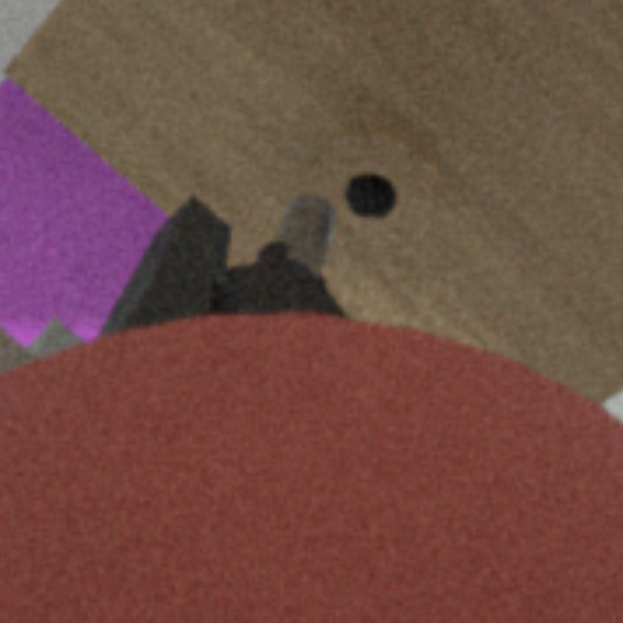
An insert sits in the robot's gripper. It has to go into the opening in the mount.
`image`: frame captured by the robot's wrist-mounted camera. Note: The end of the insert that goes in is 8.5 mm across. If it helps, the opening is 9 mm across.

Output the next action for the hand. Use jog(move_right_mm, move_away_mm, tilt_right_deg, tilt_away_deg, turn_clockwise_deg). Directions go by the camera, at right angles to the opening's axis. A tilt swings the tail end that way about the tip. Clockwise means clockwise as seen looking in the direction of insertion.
jog(8.2, -2.2, 0, 2, 0)
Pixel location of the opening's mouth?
(370, 196)
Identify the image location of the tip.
(311, 216)
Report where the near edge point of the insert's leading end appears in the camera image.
(318, 195)
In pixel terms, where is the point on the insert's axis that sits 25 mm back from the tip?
(281, 300)
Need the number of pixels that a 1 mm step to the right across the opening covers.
6.0
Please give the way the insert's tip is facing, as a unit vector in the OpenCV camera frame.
[0.20, -0.41, 0.89]
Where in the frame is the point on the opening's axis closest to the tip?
(363, 220)
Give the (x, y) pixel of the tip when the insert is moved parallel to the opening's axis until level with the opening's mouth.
(320, 192)
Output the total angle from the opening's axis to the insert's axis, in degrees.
2°
